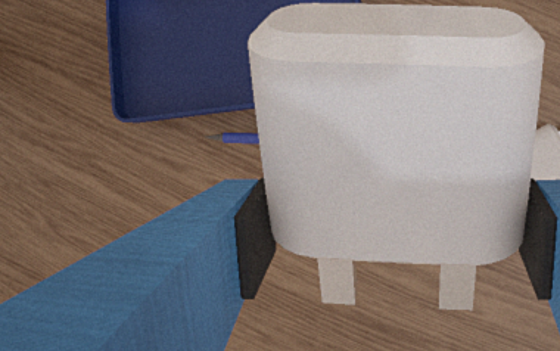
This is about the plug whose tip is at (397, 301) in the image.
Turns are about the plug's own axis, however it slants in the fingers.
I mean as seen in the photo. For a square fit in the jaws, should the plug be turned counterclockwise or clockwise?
counterclockwise

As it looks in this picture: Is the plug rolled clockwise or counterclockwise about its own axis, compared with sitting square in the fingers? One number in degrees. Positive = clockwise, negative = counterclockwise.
4

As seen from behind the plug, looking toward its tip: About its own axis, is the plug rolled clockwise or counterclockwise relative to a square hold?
clockwise
